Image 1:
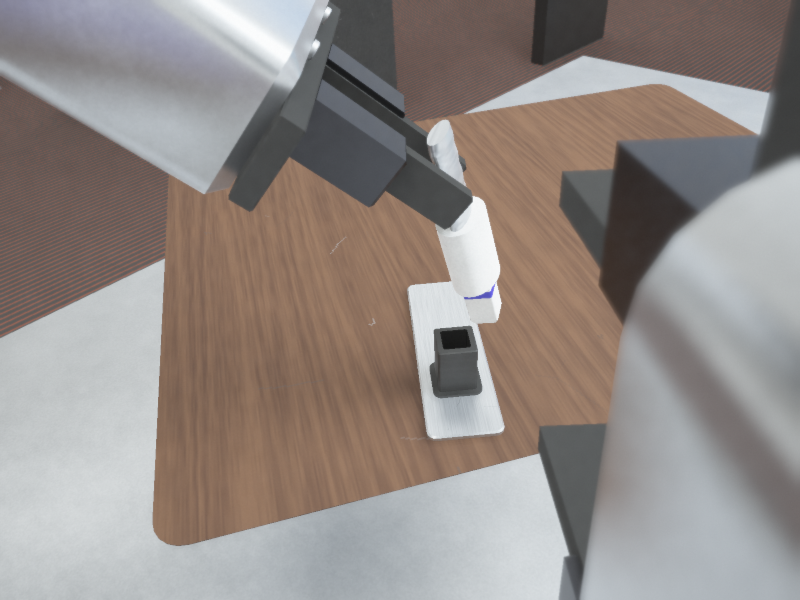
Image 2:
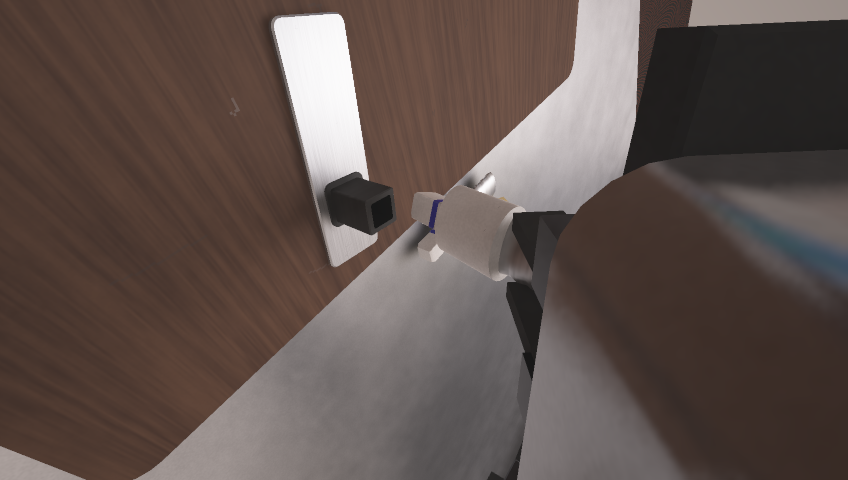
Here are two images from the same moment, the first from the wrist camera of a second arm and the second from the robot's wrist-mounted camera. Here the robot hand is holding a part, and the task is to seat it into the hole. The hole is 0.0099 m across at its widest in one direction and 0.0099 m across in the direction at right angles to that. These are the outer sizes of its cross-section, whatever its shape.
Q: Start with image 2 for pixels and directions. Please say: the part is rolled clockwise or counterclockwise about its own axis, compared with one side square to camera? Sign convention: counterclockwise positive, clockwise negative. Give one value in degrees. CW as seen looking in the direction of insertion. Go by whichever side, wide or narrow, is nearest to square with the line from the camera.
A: 20
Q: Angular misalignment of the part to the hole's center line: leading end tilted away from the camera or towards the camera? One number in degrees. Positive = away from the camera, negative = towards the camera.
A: 12
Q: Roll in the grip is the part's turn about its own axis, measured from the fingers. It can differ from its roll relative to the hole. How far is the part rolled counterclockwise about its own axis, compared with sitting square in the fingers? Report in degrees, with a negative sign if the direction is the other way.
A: -16
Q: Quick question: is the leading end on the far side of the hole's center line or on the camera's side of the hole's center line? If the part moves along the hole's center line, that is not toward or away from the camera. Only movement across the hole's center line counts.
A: far side
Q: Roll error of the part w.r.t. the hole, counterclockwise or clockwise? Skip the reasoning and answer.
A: clockwise
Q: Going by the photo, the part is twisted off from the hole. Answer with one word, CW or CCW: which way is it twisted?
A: CW
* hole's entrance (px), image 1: (455, 339)
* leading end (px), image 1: (487, 315)
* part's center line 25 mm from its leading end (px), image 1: (471, 257)
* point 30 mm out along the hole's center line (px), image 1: (455, 269)
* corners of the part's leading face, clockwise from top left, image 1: (477, 308), (499, 307), (496, 322), (474, 323)
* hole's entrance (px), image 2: (382, 211)
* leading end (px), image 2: (420, 203)
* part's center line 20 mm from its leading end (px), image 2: (458, 221)
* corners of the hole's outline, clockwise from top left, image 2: (370, 204), (390, 194), (393, 217), (374, 229)
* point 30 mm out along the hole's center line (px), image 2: (450, 235)
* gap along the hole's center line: 9 mm
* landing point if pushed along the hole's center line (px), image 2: (402, 198)
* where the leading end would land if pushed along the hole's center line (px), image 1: (486, 335)
